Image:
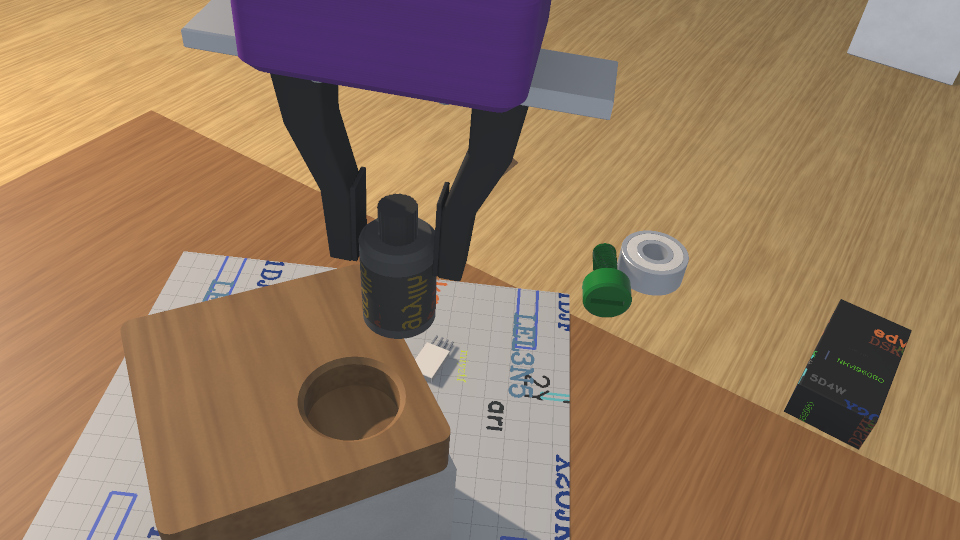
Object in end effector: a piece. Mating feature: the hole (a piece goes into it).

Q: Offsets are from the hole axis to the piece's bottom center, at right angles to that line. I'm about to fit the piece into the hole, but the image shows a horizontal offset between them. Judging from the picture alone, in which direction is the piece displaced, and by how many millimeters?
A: Right, 17.9 mm.
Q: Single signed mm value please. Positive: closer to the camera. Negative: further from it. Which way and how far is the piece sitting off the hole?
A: -25.1
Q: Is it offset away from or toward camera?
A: Away
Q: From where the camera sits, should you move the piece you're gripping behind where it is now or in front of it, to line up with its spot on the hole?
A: In front
